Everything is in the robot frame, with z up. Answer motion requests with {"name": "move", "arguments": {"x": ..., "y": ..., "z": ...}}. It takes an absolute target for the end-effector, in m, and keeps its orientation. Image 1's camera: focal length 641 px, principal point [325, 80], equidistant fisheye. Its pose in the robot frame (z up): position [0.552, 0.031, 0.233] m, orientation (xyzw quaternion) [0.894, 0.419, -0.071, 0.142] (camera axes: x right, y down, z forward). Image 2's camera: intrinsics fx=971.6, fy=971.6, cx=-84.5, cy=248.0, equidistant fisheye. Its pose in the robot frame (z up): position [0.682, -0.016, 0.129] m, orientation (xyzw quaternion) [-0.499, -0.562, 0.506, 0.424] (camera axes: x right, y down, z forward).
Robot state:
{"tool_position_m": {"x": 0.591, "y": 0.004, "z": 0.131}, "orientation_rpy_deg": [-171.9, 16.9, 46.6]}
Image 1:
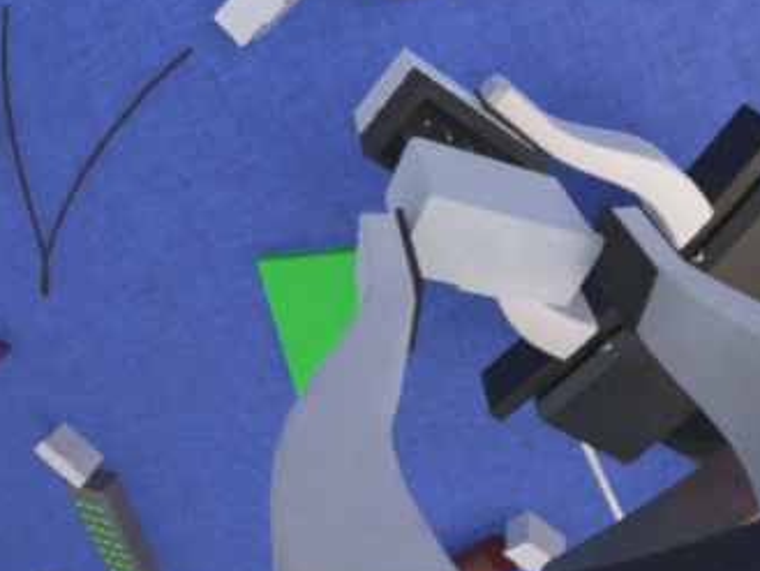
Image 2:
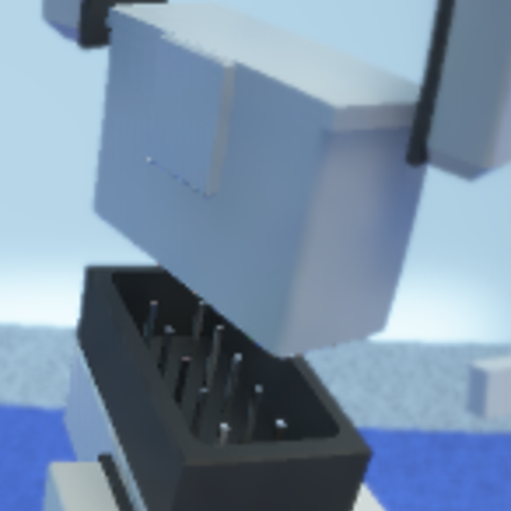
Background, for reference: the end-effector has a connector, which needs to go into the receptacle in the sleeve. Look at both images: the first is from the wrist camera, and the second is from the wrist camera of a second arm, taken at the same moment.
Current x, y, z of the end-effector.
{"x": 0.591, "y": 0.004, "z": 0.131}
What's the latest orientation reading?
[-171.9, 16.9, 46.6]
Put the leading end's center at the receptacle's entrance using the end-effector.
{"name": "move", "arguments": {"x": 0.588, "y": 0.003, "z": 0.122}}
